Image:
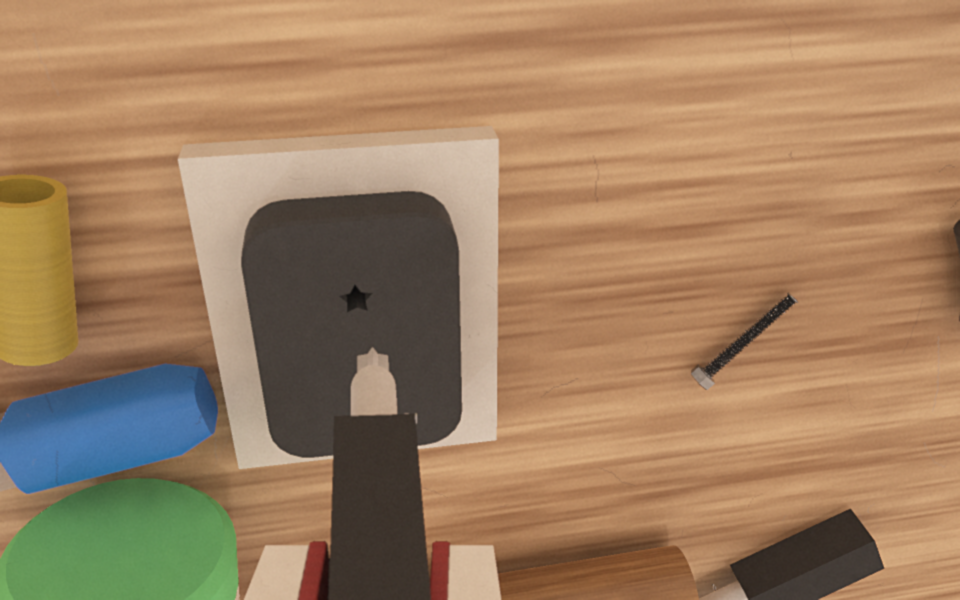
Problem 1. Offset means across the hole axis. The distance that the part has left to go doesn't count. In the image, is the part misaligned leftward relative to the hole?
No
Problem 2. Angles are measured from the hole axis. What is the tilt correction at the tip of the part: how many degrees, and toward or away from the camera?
1.6° away from the camera
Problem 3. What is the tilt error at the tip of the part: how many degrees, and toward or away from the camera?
1.6° toward the camera
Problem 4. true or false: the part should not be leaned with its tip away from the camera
false
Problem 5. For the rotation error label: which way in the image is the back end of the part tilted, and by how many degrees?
Left, 2.4°
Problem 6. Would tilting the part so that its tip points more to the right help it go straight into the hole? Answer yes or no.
no
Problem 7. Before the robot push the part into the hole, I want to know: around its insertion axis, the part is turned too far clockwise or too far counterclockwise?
Too far clockwise
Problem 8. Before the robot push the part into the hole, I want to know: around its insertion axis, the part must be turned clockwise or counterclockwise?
Counterclockwise
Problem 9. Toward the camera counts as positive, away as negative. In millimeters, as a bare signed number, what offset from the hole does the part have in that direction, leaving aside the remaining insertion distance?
-6.2
